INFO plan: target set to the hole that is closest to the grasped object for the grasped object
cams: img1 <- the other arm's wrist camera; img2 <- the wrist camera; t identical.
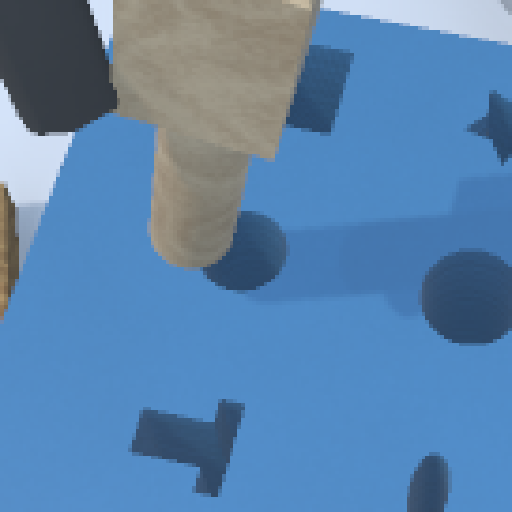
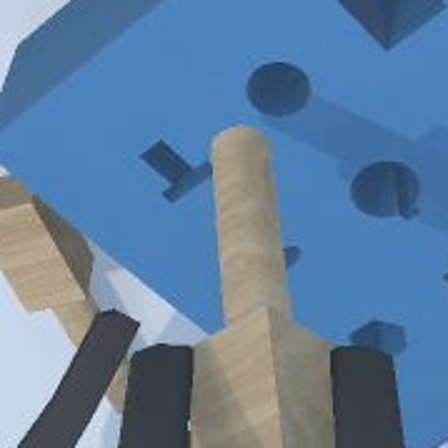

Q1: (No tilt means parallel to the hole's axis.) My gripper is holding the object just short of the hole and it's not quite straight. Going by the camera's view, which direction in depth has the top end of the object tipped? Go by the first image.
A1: Toward the camera
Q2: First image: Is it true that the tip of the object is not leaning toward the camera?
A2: Yes
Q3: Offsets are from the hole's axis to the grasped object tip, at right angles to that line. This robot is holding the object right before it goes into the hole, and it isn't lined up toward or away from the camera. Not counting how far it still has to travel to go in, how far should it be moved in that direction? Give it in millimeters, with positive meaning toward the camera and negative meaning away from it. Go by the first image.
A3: -3.1 mm
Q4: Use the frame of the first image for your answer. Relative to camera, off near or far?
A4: Near
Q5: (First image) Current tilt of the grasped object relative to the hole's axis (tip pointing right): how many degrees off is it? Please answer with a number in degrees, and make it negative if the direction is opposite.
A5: -8
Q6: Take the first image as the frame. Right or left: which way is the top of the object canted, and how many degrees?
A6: Right, 8 degrees
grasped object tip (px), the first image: (191, 229)
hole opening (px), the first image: (242, 250)
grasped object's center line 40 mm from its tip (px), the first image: (222, 29)
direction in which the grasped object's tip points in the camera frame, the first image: [-0.21, 0.39, 0.90]
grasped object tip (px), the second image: (240, 147)
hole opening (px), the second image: (278, 89)
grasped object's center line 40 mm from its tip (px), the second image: (265, 389)
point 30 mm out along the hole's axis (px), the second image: (279, 216)
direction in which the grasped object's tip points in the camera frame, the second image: [-0.11, -0.56, 0.82]
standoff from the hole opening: 12.8 mm
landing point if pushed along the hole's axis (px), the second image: (242, 97)
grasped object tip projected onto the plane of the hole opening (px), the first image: (206, 286)
